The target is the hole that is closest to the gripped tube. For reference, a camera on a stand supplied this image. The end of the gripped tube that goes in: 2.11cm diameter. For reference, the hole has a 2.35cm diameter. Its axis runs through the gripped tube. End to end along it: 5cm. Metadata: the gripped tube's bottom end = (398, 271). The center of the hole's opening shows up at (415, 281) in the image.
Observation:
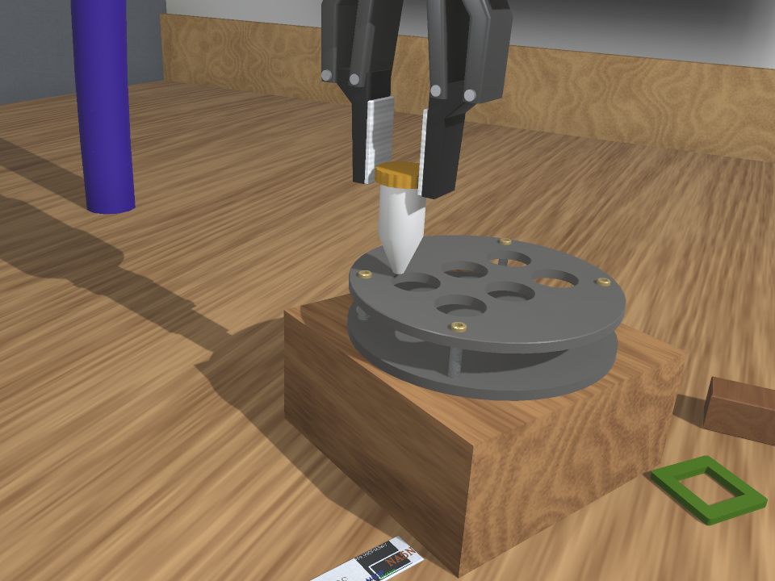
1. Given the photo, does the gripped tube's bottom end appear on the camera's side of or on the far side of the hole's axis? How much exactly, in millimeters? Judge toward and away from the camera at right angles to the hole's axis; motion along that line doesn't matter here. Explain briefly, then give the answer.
Tip at (398, 271), hole at (415, 281)
Gap along the axis ≈ 2.2 mm
Pushed straight in, it lands at (398, 276)
Its miss has a component of 4.3 px away from the camera
Scale that way ≈ 0.81 px/mm
Offset = 4.3 / 0.81 = 5.3 mm
Final answer: 5.3 mm to the far side
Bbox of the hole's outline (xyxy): [390, 272, 440, 291]
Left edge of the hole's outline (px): (390, 280)
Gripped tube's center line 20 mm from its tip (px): (400, 232)
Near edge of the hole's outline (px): (415, 291)
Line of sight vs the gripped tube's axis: 68°
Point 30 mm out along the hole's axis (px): (420, 220)
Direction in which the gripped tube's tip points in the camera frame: [-0.05, 0.92, 0.40]
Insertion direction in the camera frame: [-0.05, 0.92, 0.40]
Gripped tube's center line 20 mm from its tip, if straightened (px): (400, 232)
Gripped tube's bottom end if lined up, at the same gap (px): (416, 277)
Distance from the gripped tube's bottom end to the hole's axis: 10.0 mm
